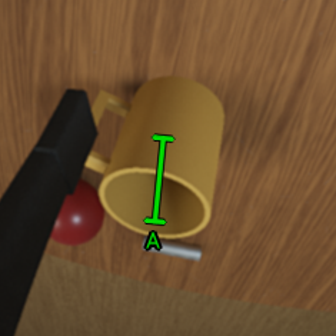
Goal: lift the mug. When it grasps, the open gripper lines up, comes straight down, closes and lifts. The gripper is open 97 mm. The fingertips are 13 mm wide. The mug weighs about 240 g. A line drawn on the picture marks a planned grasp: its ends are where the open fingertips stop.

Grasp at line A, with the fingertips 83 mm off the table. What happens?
It's held firmly, and lifts cleanly.
